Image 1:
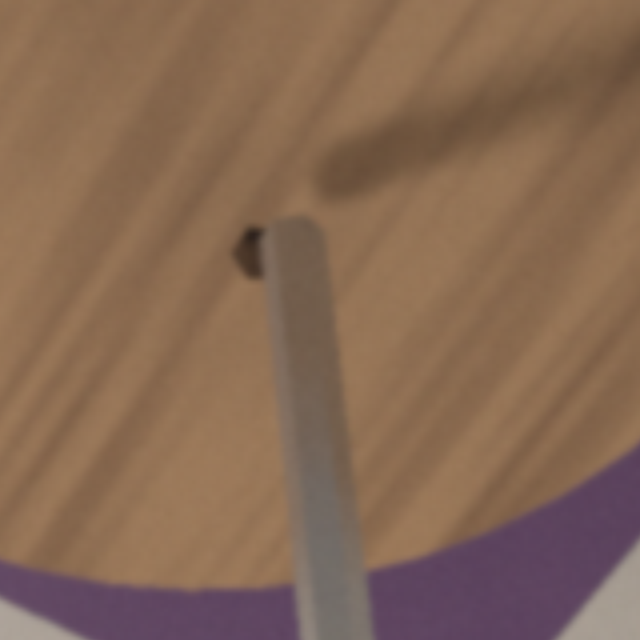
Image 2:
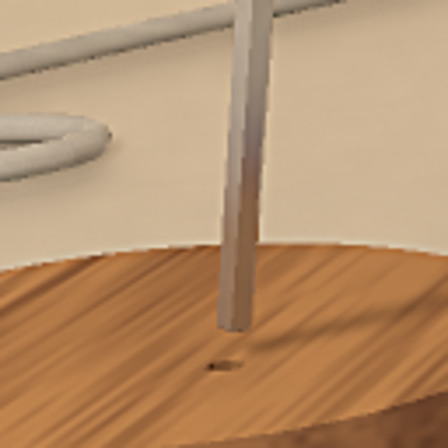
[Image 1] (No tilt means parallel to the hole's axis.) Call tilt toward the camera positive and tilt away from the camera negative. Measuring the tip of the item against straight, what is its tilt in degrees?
+17°
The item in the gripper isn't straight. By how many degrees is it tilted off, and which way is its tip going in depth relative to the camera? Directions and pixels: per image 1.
17°, tip toward the camera
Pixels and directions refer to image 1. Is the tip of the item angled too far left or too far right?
Too far left
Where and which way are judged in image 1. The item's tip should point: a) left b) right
b
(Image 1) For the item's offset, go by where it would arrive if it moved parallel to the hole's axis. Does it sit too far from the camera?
No.
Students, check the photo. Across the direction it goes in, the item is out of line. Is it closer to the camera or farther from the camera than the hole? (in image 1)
Closer
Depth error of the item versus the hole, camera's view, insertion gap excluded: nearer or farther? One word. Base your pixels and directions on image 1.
nearer
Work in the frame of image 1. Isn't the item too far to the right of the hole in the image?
Yes
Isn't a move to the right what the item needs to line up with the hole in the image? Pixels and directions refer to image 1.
No
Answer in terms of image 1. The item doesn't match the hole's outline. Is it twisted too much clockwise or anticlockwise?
anticlockwise
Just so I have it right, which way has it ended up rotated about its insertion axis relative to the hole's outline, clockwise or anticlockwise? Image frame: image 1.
Anticlockwise
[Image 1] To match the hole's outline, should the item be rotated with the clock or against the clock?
with
